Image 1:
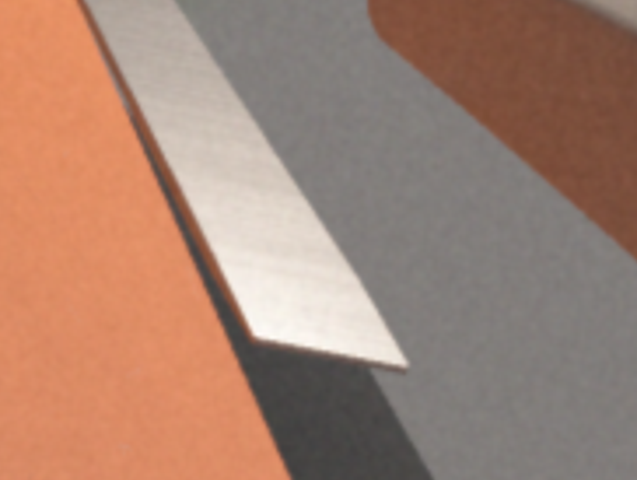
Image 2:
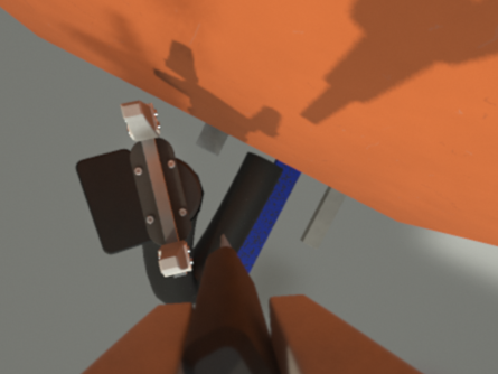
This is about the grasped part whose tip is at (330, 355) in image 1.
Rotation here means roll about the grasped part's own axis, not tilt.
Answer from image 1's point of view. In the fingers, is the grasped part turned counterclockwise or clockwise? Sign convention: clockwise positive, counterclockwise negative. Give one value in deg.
26.1
